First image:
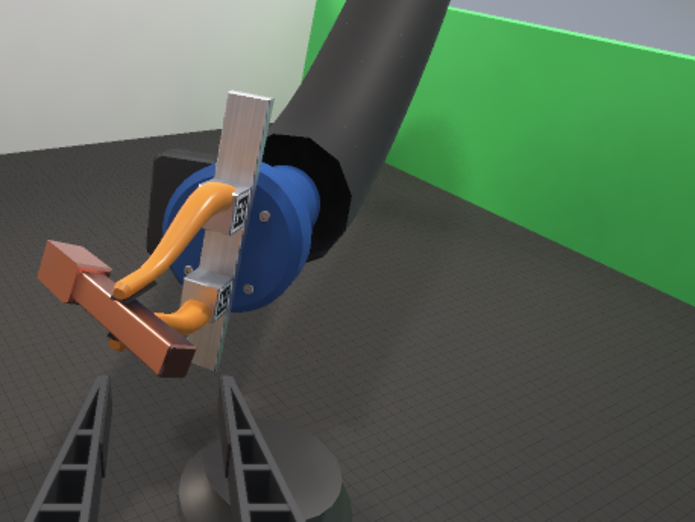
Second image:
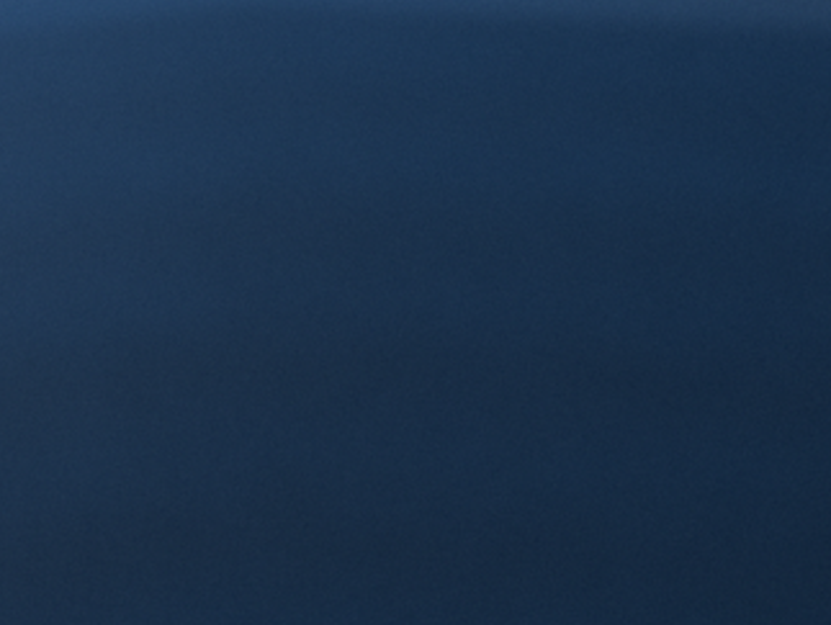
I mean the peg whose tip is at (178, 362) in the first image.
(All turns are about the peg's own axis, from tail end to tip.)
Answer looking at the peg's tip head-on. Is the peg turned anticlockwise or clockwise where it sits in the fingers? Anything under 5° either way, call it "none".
clockwise
